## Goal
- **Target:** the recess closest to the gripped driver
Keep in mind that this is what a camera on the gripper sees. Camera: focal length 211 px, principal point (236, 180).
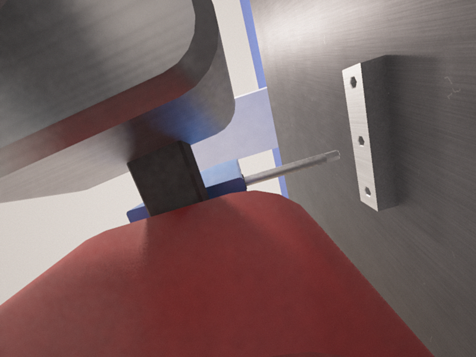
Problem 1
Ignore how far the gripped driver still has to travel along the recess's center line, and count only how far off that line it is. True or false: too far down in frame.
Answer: True
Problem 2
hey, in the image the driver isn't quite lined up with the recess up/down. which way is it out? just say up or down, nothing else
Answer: down
